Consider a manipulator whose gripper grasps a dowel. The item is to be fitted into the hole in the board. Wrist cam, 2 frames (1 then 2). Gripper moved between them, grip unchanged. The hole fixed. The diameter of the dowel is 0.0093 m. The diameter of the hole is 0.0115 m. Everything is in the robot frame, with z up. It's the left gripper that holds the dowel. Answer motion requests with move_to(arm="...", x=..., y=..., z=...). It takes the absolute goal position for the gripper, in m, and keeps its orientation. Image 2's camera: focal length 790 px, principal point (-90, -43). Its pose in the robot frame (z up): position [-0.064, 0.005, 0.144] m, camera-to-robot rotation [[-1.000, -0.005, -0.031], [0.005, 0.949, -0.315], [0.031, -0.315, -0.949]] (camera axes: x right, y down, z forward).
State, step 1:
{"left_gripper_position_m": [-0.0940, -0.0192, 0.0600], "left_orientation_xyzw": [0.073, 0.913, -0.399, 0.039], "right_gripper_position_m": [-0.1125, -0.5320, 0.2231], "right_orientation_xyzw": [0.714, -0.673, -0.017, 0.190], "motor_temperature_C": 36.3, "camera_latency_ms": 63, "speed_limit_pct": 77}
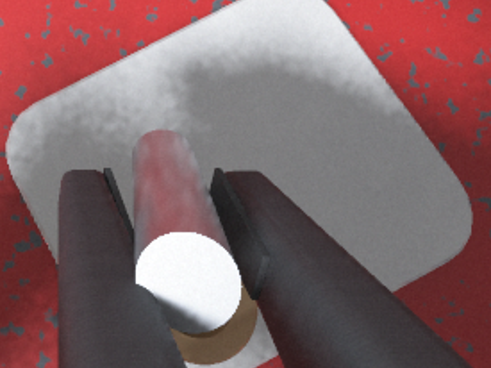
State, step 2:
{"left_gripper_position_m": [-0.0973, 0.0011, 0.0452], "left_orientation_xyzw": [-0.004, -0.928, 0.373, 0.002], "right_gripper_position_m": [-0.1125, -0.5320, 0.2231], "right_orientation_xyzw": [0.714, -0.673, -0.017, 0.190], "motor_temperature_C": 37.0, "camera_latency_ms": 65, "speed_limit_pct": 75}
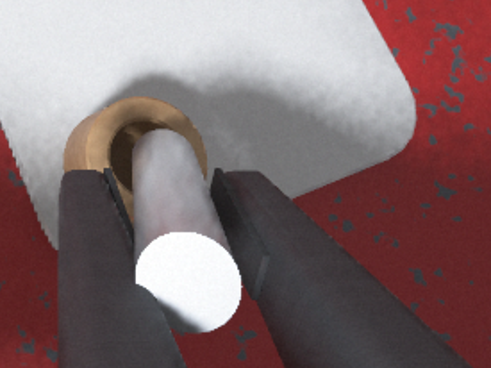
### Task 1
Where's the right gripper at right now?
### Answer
[-0.1125, -0.5320, 0.2231]
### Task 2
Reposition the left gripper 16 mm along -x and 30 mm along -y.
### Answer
move_to(arm="left", x=-0.1133, y=-0.0289, z=0.0452)
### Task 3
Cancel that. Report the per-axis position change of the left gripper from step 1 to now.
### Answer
[-0.0033, 0.0203, -0.0148]
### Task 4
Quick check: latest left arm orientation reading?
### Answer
[-0.004, -0.928, 0.373, 0.002]
